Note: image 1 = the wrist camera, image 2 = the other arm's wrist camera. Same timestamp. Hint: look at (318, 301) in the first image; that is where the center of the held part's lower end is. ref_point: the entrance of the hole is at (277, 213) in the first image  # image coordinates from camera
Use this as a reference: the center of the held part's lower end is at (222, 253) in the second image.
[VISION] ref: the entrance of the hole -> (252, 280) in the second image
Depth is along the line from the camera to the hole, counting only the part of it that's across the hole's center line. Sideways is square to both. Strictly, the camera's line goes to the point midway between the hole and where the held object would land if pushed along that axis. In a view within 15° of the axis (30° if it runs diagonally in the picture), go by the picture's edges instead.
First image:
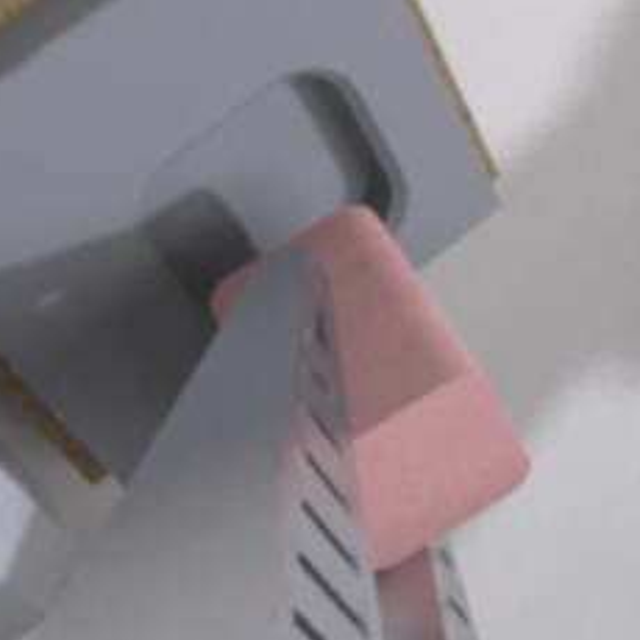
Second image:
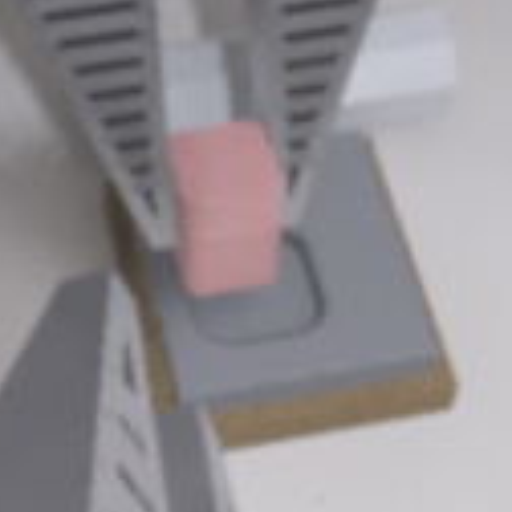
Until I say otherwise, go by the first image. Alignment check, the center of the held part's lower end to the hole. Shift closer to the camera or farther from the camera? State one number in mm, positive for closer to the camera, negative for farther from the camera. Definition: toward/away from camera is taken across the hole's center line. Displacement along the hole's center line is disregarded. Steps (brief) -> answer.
The first image: leading end at (318, 301), hole at (277, 213)
The second image: leading end at (222, 253), hole at (252, 280)
Let g be the gap along the axis, d the offset away from the first image's camera, and s the offset to the right in the first image
s ≈ -3.1 mm
In the first image it looks 9.3 mm out along the axis: 0.64 g + 0.77 d + 0.01 s = 9.3
In the second image it looks 4.4 mm out along the axis: 0.52 g - 0.38 d - 0.76 s = 4.4
Solving: g = 8.0 mm, d = 5.5 mm
=> 5.5
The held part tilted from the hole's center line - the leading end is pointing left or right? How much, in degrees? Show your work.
Leading end at (318, 301)
20 mm back along its center line: (394, 434)
If it were straight, that would be at (421, 414)
The difference has a component of 32.9 px left
At about 11.03 px/mm, that's 32.9 / 11.03 = 3.0 mm
Its back end leans asin(3.0 / 20) = 9° that way, so its leading end points right
=> right, 9 deg
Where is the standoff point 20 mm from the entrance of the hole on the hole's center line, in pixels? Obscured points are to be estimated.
(374, 314)
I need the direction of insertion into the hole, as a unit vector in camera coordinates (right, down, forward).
[-0.47, -0.44, 0.76]
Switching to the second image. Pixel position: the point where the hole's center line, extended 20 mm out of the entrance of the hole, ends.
(259, 224)
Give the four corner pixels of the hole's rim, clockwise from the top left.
(178, 238), (297, 218), (330, 323), (205, 345)
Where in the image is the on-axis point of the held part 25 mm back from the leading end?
(222, 164)
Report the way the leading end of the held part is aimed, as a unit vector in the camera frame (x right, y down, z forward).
[0.04, 0.69, 0.72]
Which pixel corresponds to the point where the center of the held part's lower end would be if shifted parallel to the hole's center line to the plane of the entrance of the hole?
(221, 275)
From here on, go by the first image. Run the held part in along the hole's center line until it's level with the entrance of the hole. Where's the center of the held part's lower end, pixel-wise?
(283, 262)
